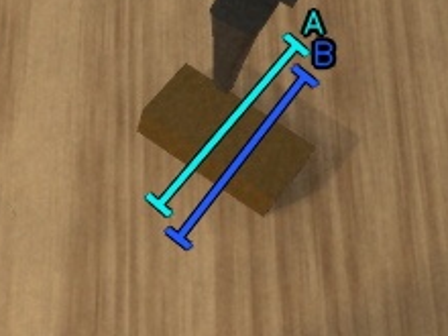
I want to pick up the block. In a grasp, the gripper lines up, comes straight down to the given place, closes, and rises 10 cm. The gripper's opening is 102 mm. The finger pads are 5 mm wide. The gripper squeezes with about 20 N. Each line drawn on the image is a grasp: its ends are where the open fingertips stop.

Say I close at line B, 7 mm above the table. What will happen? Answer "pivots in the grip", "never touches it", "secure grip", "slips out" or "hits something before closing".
secure grip
